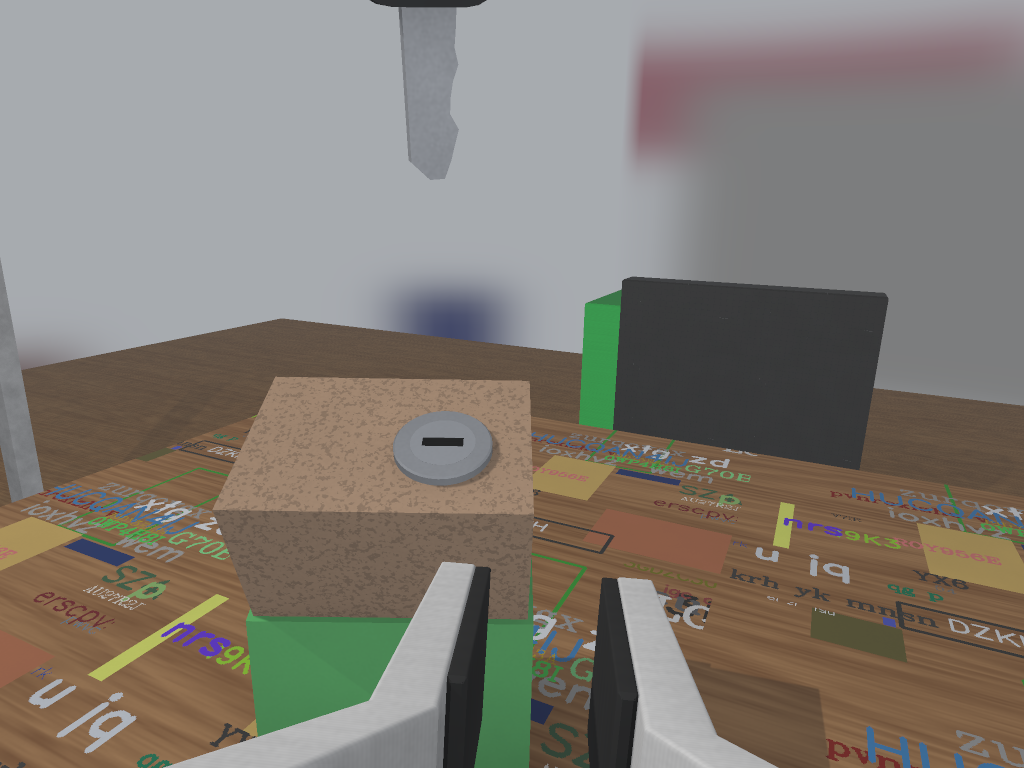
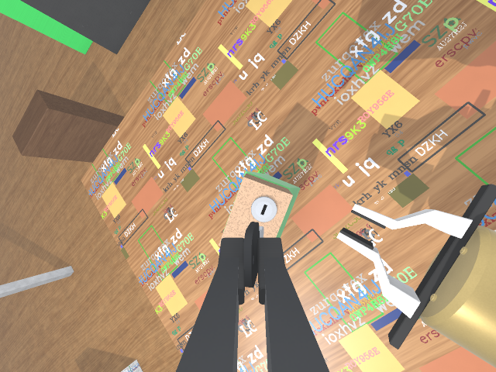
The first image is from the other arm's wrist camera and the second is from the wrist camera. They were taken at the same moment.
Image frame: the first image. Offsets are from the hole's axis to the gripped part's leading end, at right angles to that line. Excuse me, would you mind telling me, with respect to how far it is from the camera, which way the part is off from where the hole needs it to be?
Too far from the camera
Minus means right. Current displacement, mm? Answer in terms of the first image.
-1.6 mm
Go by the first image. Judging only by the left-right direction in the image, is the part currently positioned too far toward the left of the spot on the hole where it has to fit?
No
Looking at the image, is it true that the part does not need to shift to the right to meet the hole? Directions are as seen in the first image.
Yes
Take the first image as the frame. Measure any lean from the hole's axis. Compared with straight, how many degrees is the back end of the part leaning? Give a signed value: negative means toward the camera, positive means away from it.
+7°
